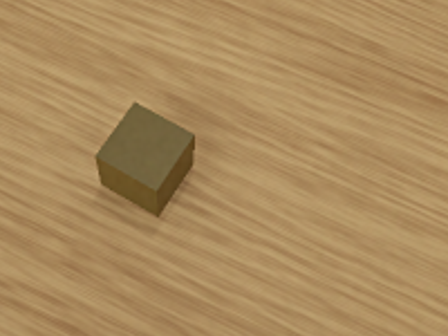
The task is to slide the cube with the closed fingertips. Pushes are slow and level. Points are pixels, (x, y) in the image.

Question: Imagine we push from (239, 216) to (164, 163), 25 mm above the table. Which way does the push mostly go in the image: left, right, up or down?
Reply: left

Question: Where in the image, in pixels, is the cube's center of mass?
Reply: (146, 160)

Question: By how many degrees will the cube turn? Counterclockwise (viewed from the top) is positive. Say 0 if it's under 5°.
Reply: 0
